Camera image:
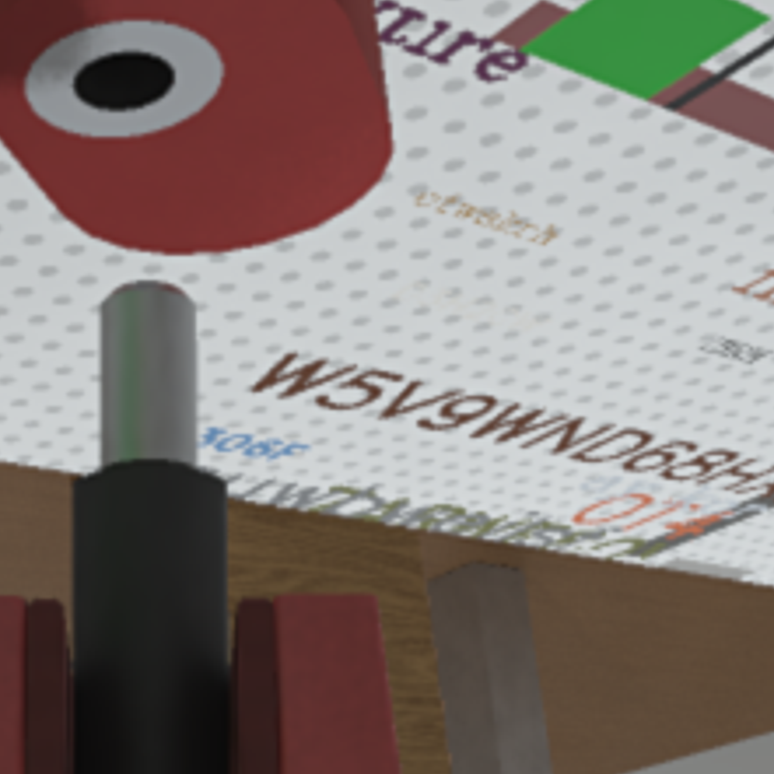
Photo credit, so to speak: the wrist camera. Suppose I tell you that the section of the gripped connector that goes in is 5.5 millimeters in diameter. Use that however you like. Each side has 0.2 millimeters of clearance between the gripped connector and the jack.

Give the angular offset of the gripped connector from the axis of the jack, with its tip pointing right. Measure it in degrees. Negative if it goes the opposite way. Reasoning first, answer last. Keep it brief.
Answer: Tip at [147, 292]
20 mm back along its center line: [150, 645]
If it were straight, that would be at [186, 634]
The difference has a component of 36.9 px left
At about 18.05 px/mm, that's 36.9 / 18.05 = 2.0 mm
Its rear end leans asin(2.0 / 20) = 6° that way, so its tip points right
Answer: 6

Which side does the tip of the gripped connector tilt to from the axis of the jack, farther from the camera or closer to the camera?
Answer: Closer

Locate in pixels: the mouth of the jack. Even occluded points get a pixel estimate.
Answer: [124, 81]

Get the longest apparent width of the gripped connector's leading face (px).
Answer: 68 px

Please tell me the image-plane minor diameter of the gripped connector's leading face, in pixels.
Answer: 24 px

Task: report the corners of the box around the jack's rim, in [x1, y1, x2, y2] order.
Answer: [72, 50, 175, 110]

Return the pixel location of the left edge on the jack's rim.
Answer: [72, 87]

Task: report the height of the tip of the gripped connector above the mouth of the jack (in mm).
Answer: 12.9 mm

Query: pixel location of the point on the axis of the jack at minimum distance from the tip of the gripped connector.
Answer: [147, 291]

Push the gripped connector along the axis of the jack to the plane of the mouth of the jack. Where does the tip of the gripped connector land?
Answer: [124, 82]
